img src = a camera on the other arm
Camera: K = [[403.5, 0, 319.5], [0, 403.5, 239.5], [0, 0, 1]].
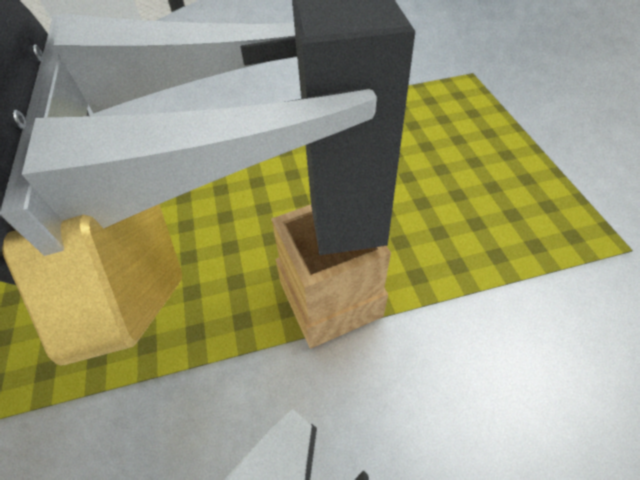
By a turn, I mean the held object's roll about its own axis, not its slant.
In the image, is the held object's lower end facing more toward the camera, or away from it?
Away
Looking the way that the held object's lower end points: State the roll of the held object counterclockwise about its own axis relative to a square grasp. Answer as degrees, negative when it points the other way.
-6
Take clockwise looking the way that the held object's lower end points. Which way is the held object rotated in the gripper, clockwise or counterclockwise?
Clockwise
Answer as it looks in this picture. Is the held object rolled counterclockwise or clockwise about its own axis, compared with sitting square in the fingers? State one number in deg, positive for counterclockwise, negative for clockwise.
-6
